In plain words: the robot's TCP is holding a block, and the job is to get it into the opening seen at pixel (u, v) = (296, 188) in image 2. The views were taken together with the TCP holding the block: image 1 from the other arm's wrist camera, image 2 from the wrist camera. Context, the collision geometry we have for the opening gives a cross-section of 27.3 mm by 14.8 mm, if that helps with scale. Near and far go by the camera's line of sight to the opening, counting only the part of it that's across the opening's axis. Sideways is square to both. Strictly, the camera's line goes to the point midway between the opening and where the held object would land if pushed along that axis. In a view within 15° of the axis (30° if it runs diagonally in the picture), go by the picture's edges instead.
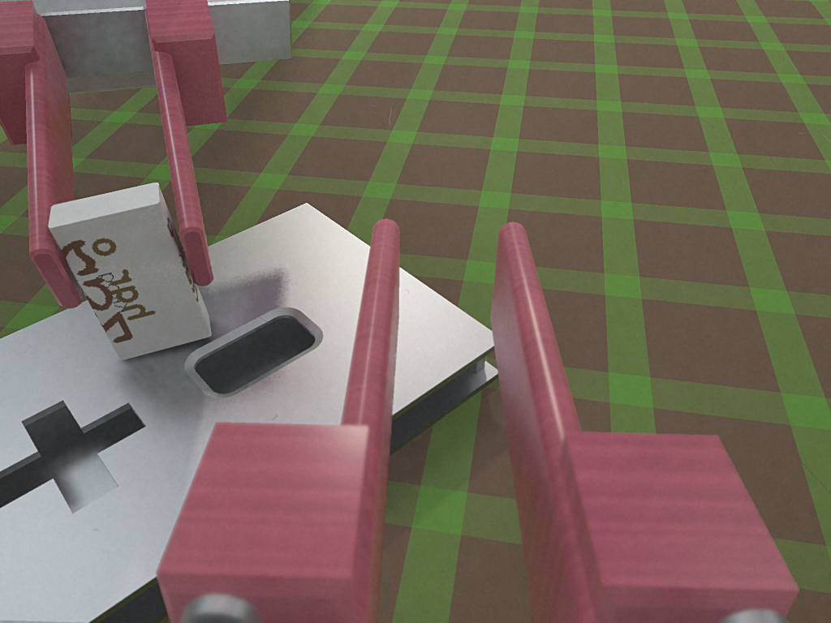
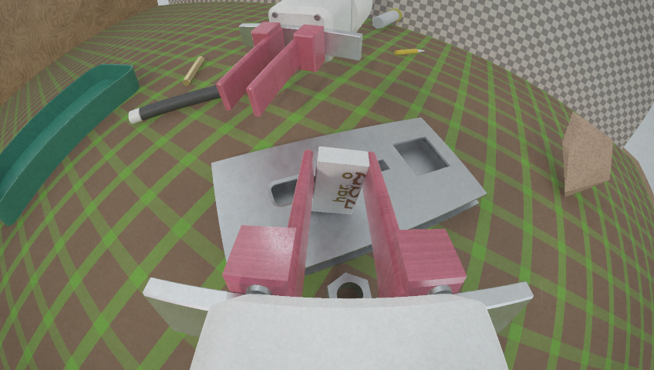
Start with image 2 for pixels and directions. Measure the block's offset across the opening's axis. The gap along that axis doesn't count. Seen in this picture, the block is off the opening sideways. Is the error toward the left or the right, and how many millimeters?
Toward the right, 19.6 mm
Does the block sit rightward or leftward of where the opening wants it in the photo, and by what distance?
Rightward, 19.6 mm
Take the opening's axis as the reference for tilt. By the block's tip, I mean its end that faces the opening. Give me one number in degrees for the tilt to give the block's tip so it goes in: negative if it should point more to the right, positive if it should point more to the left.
-3°
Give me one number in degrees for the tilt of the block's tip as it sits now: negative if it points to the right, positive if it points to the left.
+3°
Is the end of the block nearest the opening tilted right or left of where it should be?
left
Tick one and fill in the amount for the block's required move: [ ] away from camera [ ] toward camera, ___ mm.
Away from camera, 11.4 mm
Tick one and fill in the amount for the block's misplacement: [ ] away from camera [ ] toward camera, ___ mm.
Toward camera, 11.4 mm
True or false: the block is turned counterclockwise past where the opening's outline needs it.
False
